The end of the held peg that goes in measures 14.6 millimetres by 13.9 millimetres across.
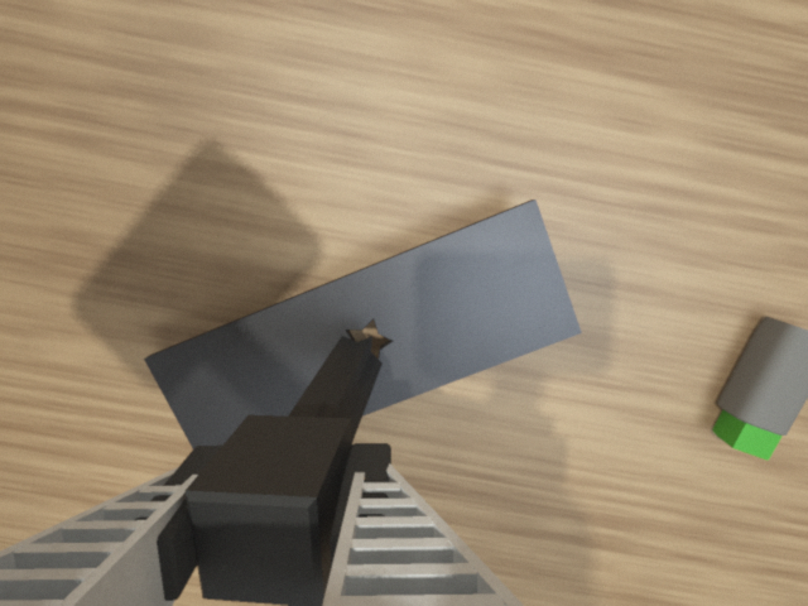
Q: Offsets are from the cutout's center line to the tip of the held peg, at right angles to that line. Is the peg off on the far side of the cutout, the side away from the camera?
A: Yes
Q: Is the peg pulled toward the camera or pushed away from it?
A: pushed
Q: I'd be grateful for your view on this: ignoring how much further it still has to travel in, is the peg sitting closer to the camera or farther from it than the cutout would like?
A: farther
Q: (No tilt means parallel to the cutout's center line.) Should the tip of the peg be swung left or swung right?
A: It should be swung left.
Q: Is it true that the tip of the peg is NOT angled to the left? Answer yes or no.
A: yes
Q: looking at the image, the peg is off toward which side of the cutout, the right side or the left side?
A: the left side
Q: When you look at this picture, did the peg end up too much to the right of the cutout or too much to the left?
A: left
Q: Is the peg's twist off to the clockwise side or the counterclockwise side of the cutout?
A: clockwise
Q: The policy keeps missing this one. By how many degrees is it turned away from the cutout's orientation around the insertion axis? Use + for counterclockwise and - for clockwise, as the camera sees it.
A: -21°
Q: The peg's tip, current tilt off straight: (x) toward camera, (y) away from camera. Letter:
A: x
